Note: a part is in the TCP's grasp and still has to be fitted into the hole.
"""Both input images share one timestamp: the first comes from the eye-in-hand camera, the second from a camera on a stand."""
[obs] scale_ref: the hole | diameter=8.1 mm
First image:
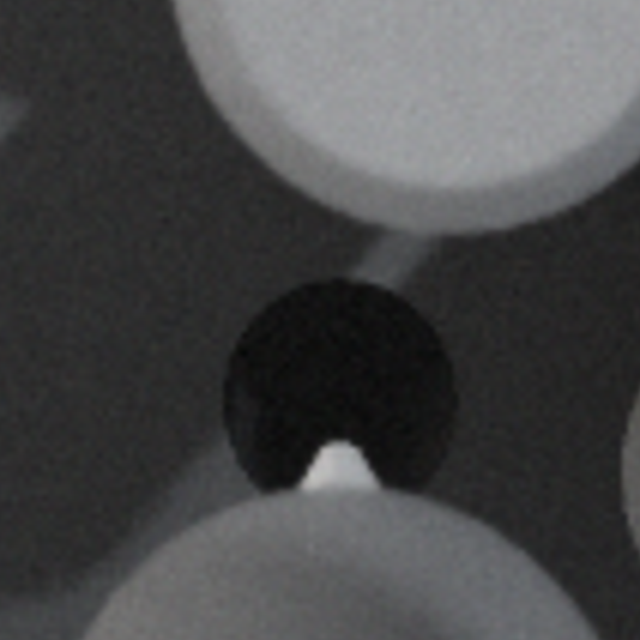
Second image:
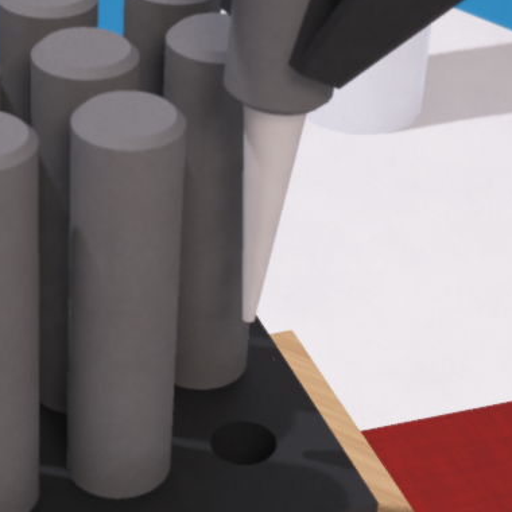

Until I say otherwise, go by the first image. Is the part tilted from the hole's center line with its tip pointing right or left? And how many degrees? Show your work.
Tip at (339, 468)
10 mm back along its center line: (339, 552)
If it were straight, that would be at (340, 529)
The difference has a component of 0.1 px left
At about 38.61 px/mm, that's 0.1 / 38.61 = 0.0 mm
Its back end leans asin(0.0 / 10) = 0° that way
=> 0°
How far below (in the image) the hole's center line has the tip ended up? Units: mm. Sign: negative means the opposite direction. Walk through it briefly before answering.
Tip at (339, 468), hole at (340, 400)
Gap along the axis ≈ 18.6 mm
Pushed straight in, it lands at (339, 383)
Its miss has a component of 17.8 px up in the image
Scale that way ≈ 30.38 px/mm
Offset = 17.8 / 30.38 = 0.6 mm
=> -0.6
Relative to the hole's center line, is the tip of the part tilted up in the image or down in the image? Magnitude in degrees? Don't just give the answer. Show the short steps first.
Tip at (339, 468)
10 mm back along its center line: (339, 552)
If it were straight, that would be at (340, 529)
The difference has a component of 22.7 px down in the image
At about 40.66 px/mm, that's 22.7 / 40.66 = 0.6 mm
Its back end leans asin(0.6 / 10) = 3° that way, so its tip points up in the image
=> up, 3°
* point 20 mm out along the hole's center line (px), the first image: (340, 497)
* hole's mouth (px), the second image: (243, 442)
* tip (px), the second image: (248, 318)
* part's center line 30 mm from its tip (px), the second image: (278, 88)
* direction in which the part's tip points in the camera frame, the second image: [-0.14, 0.88, 0.45]
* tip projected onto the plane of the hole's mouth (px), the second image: (239, 444)
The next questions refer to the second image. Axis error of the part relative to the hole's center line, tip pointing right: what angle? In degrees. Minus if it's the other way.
-3
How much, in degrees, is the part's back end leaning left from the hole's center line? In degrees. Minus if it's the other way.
-3
